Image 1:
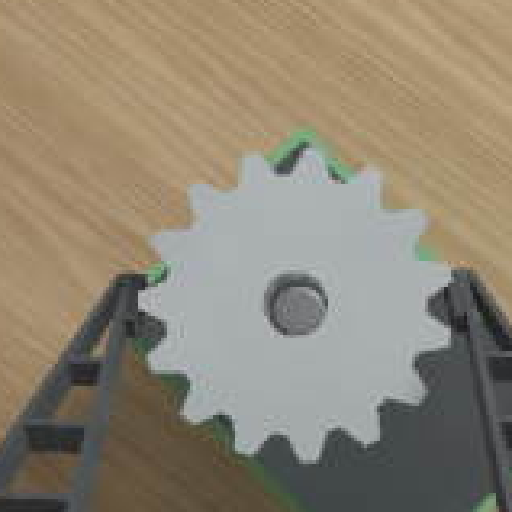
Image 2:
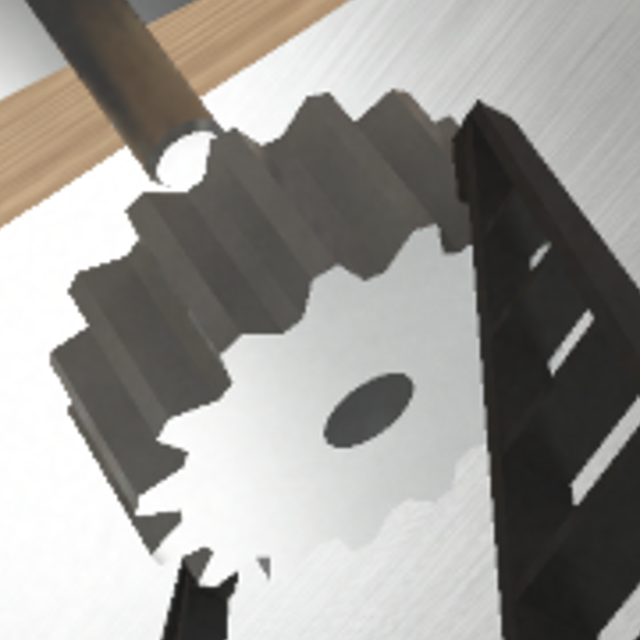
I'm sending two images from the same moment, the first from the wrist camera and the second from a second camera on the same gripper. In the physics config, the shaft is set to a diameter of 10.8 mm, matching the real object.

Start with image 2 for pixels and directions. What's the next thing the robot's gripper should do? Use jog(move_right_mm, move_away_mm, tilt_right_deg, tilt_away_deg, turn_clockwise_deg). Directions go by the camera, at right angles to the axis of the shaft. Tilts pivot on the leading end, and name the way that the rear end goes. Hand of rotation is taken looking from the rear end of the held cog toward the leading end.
jog(0.1, 0.2, 0, 0, 0)
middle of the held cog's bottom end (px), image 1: (297, 308)
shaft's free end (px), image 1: (299, 311)
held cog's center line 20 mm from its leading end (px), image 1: (295, 304)
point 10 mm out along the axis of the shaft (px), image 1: (298, 309)
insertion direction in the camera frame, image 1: [-0.01, 0.20, 0.98]
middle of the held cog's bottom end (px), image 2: (273, 276)
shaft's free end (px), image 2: (190, 159)
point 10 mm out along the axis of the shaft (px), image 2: (229, 213)
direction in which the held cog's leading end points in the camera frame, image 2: [-0.52, -0.61, 0.59]
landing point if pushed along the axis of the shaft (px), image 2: (188, 159)
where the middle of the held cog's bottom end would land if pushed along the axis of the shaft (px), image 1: (299, 312)
